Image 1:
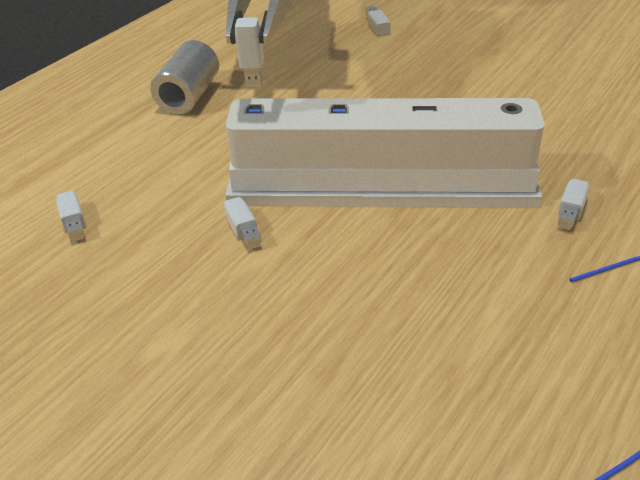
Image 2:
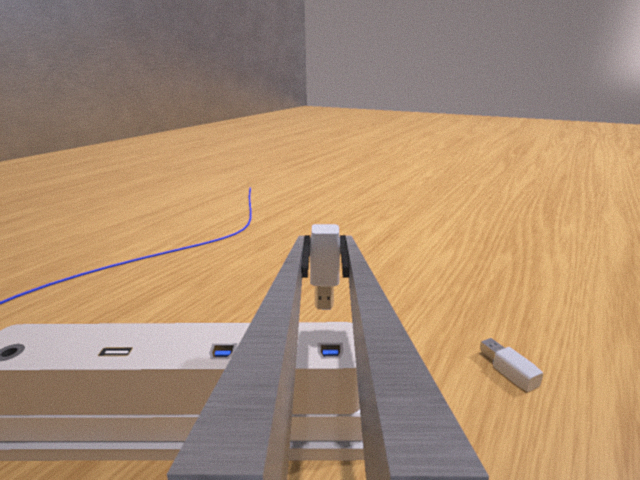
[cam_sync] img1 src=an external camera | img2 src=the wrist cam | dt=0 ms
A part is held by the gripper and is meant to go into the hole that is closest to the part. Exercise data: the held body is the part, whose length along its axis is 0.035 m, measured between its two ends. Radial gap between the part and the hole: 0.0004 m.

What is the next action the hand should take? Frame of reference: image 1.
Move the part 0.001 m left and 0.006 m away from the camera. Then guide it straight in.
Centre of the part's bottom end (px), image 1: (254, 83)
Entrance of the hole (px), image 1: (254, 109)
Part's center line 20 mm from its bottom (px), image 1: (250, 49)
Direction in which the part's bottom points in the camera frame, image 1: [0.06, 0.73, 0.68]
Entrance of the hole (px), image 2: (330, 350)
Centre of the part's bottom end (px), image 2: (324, 305)
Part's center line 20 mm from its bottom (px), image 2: (324, 262)
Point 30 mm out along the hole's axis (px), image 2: (330, 289)
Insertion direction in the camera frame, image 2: [0.01, 0.91, 0.41]
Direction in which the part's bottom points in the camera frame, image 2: [-0.01, 0.92, 0.38]
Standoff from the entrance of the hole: 0.019 m
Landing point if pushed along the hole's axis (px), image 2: (324, 341)
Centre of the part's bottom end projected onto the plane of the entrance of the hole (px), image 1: (257, 114)
